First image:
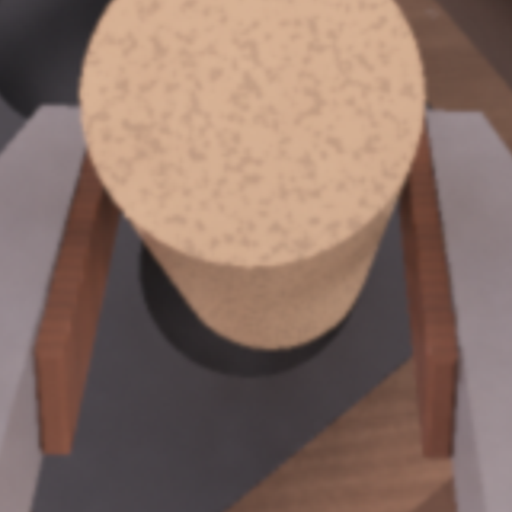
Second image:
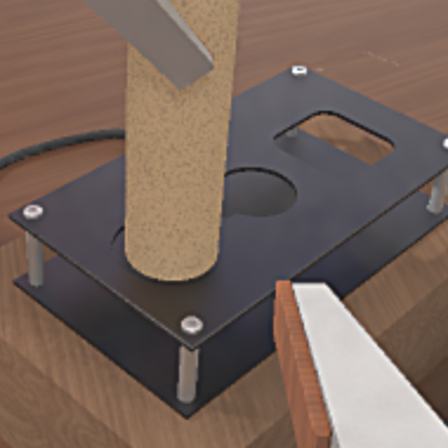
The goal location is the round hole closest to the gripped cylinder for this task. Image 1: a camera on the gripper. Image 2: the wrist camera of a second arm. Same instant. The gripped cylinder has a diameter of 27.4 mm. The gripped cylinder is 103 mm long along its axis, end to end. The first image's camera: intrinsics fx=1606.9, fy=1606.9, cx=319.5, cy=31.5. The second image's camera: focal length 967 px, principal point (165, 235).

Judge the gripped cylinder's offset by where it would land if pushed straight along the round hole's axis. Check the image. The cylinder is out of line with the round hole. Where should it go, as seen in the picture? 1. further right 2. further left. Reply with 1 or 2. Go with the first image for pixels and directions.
2
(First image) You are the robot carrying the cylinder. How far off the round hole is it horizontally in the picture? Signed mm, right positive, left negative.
+3 mm
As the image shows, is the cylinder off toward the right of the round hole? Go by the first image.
Yes
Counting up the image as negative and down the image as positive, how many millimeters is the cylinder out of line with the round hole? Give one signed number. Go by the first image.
-2 mm
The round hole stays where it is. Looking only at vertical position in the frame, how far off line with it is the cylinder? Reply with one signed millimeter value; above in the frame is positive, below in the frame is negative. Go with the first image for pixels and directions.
+2 mm
